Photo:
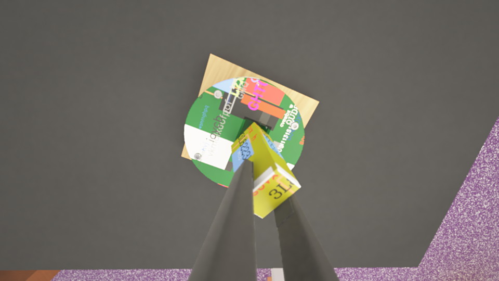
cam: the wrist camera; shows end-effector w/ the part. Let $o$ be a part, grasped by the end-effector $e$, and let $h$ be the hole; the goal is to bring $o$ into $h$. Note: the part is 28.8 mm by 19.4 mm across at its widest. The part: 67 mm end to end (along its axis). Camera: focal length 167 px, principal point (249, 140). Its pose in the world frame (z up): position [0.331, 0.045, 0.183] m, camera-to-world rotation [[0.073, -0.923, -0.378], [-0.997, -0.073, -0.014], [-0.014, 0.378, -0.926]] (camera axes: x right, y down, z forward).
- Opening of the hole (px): (250, 139)
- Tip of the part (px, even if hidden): (250, 140)
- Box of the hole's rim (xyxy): [233, 119, 269, 157]
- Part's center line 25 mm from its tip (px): (255, 155)
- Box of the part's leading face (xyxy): [231, 122, 267, 156]
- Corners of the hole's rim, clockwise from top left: (246, 119), (269, 128), (255, 157), (233, 149)
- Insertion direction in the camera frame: [0.01, -0.38, 0.93]
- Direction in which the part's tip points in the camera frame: [-0.15, -0.44, 0.89]
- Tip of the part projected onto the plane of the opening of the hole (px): (250, 139)
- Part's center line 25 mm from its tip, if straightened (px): (249, 153)

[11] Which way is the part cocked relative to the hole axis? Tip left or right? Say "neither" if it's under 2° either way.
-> Left

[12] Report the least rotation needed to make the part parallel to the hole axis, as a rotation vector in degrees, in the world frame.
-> [-10, 3, 0]

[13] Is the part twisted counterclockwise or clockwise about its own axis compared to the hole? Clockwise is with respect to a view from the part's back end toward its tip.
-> Clockwise

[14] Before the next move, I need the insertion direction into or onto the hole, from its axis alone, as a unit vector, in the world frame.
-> [0.00, 0.00, -1.00]

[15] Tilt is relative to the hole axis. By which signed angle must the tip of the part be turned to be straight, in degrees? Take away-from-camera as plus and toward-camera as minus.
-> +4°

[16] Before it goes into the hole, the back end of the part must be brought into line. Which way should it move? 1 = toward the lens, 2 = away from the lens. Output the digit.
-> 1

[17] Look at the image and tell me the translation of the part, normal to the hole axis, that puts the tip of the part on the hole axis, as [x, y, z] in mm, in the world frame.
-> [-0.2, -0.6, 0.0]

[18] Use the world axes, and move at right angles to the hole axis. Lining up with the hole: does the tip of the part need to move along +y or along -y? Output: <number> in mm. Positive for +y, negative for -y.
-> -1

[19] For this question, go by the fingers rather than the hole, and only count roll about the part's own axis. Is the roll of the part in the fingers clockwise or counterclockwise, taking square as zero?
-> Clockwise
